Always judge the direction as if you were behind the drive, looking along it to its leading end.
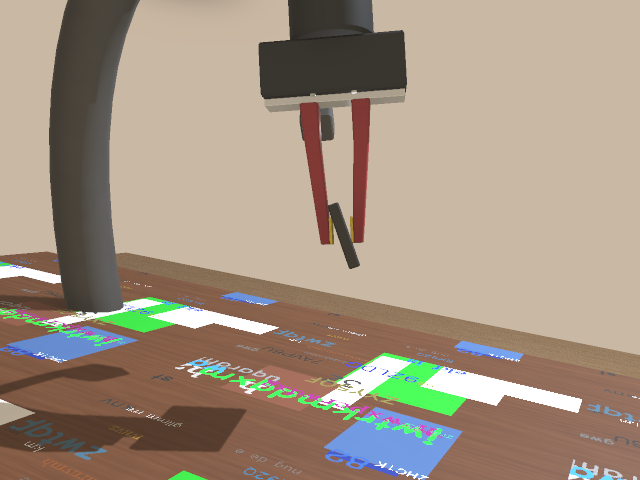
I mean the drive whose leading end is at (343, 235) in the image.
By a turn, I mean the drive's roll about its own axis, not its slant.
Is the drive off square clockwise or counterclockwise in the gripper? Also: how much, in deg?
Clockwise, 16°
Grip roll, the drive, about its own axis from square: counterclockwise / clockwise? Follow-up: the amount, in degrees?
Clockwise, 16°
